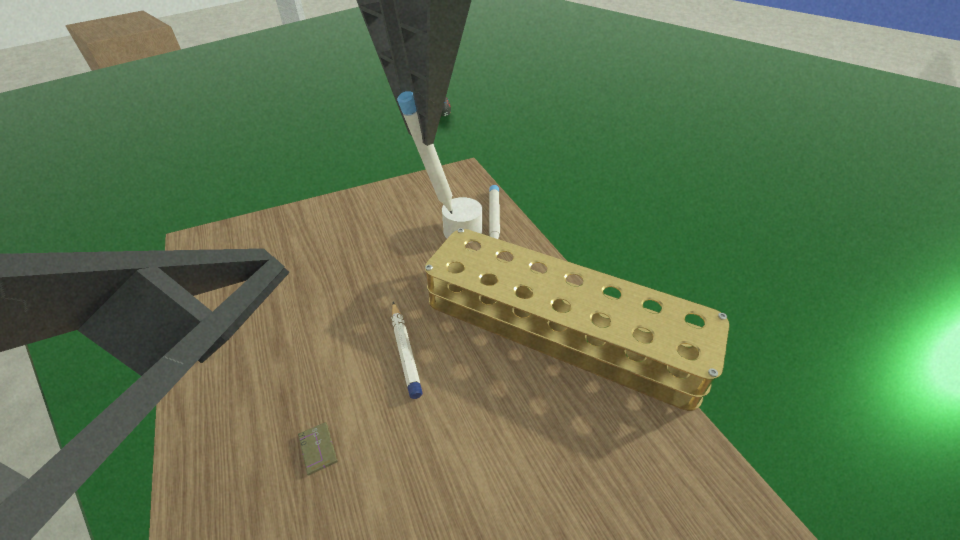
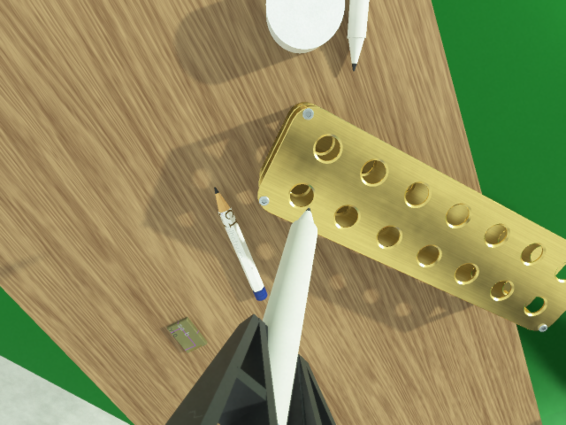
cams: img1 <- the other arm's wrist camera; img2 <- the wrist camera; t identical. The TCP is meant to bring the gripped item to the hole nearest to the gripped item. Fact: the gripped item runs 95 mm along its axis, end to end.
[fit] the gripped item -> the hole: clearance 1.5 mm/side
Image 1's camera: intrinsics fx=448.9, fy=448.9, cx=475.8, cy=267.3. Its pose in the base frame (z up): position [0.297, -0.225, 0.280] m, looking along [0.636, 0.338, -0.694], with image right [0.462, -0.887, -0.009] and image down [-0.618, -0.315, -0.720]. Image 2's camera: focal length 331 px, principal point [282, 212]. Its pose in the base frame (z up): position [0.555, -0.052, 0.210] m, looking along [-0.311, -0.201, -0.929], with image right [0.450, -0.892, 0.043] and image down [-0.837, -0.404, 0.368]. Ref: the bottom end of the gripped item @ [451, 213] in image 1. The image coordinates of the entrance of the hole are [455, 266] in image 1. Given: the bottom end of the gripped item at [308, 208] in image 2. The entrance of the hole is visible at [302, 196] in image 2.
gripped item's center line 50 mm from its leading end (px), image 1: [430, 159]
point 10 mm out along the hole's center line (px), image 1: [455, 257]
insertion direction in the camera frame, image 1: [0.01, 0.72, 0.69]
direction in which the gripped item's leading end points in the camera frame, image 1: [0.23, 0.60, 0.77]
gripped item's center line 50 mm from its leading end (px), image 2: [289, 294]
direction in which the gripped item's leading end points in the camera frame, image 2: [0.18, -0.49, 0.85]
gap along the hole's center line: 43.7 mm
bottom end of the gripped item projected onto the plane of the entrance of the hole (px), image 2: [299, 179]
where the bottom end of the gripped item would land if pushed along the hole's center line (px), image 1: [454, 258]
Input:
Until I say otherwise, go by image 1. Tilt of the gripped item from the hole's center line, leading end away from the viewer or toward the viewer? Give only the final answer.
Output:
away
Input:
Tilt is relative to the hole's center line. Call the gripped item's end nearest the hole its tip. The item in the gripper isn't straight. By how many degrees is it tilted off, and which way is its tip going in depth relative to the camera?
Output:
7°, tip away from the camera
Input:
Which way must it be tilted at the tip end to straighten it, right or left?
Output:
left
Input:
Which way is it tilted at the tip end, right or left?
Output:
right
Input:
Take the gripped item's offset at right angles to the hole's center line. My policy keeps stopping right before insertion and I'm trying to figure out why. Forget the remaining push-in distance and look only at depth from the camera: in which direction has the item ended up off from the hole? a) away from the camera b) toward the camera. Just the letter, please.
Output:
a
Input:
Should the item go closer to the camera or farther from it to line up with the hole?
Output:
Closer
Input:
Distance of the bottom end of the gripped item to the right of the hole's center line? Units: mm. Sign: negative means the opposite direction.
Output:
-0.7
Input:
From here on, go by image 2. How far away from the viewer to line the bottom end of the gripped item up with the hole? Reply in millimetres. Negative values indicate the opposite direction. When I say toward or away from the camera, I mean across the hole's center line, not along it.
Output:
9.6
